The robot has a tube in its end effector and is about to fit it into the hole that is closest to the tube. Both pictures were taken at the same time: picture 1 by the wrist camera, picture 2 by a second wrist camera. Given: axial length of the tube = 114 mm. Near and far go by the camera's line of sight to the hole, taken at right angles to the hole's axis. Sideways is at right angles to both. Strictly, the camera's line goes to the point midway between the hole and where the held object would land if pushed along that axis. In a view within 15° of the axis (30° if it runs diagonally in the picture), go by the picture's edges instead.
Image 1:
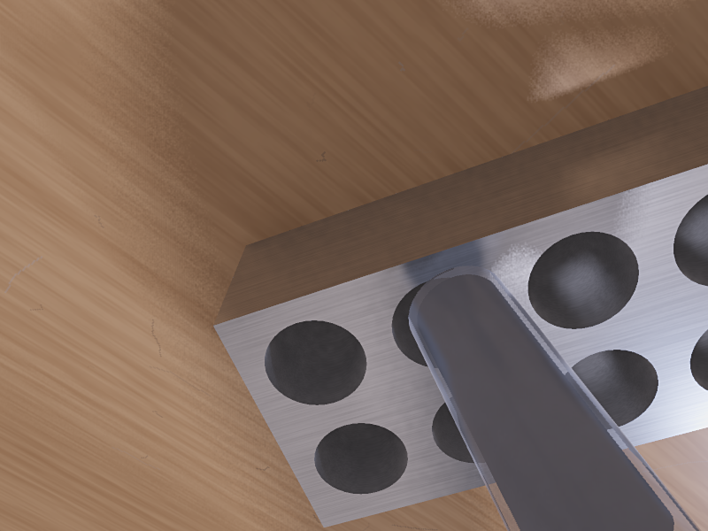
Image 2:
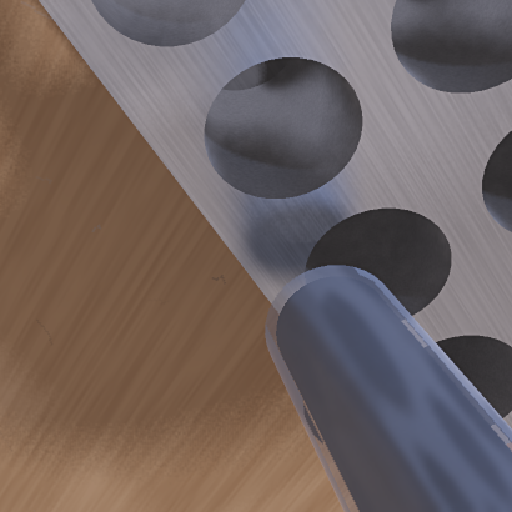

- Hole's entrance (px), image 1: (444,324)
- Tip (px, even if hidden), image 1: (456,307)
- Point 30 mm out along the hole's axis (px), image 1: (464,397)
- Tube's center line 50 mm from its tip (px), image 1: (564,479)
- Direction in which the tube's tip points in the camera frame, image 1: [-0.20, -0.49, 0.85]
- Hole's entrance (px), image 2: (377,269)
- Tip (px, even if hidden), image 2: (330,324)
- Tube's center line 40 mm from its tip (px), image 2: (420,462)
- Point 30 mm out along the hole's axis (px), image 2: (435,380)
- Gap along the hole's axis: 13 mm
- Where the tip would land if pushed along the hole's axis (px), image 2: (313,282)
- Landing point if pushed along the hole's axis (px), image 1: (448,283)

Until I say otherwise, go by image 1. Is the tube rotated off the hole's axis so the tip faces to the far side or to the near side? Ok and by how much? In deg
Near side, 8.3°

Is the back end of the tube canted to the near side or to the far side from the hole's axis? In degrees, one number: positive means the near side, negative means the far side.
-8.3

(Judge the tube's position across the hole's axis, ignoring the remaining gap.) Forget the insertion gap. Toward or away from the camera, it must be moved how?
Away from the camera

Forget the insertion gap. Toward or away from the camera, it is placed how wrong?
Too much toward the camera

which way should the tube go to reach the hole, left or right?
left

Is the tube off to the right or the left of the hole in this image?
The right

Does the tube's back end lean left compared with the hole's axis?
No

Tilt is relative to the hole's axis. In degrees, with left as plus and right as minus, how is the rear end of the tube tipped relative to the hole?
-9.6°
